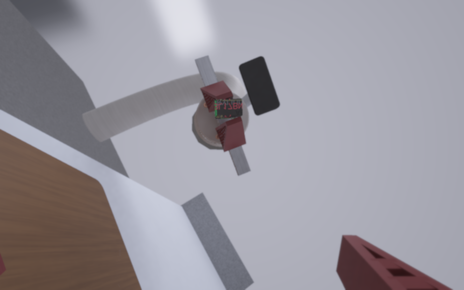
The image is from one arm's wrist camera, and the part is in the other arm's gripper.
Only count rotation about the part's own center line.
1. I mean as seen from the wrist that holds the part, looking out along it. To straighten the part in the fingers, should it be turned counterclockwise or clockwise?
Clockwise
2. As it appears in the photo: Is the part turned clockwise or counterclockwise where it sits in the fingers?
Clockwise
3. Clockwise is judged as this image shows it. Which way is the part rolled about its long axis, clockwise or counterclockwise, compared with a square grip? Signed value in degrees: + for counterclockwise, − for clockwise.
-18
